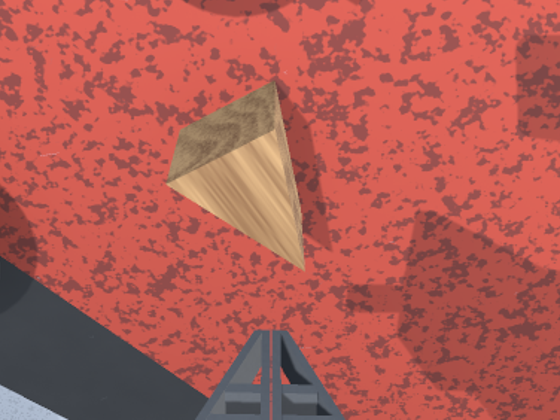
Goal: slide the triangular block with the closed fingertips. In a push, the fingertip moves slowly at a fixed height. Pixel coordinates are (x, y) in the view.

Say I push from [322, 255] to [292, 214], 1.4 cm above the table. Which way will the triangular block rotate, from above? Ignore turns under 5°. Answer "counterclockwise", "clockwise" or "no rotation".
no rotation
